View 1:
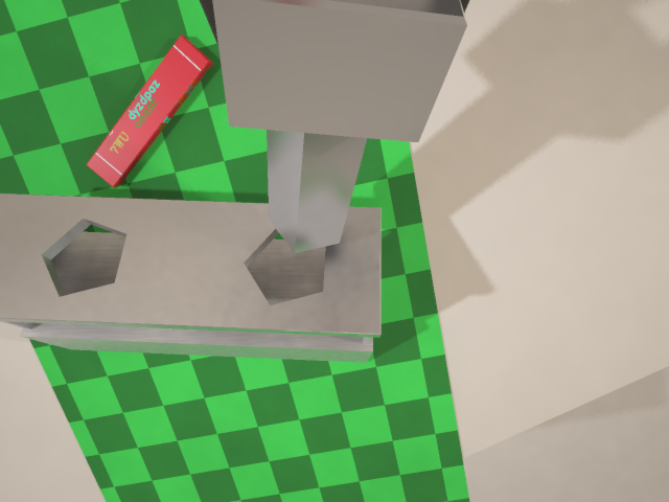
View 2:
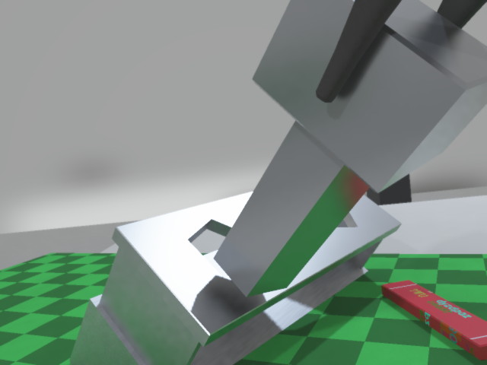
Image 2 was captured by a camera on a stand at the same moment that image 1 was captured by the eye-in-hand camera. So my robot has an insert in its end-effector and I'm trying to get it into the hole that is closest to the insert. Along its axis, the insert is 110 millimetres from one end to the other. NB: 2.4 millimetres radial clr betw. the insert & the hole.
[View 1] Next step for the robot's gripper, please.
Tilt the insert's rear end 8.5° left and 5.5° to the near side, pivoting on its tip. Turn it 2.5° clockwise, as seen from its rear end. Shift the insert 12.6 mm left and 14.4 mm to the near side. Then slide it straight in.
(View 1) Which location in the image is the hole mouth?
(288, 264)
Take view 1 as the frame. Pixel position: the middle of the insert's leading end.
(308, 221)
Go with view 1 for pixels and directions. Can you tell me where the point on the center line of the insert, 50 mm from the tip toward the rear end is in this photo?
(317, 141)
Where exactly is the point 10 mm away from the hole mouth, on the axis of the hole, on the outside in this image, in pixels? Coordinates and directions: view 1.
(285, 256)
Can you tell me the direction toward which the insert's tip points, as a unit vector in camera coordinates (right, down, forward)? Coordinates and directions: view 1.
[-0.12, 0.49, 0.87]
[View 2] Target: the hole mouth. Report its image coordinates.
(229, 247)
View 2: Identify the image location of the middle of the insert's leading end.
(251, 263)
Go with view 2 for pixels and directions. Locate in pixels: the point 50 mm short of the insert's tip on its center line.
(310, 179)
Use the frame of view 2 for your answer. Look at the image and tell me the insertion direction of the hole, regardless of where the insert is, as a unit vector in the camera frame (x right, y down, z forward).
[-0.38, 0.79, 0.47]
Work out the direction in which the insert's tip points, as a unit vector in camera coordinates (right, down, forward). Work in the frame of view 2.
[-0.39, 0.69, 0.61]
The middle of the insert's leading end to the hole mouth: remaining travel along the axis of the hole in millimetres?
9.4 mm
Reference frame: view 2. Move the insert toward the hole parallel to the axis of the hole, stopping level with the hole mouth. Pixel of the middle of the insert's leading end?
(243, 279)
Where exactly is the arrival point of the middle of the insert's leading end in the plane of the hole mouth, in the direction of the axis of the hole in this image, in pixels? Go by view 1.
(309, 230)
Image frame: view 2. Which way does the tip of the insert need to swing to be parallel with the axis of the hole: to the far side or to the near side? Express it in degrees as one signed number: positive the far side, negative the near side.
-9.4
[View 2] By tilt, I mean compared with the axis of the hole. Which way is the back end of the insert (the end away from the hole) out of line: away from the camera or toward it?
Toward it
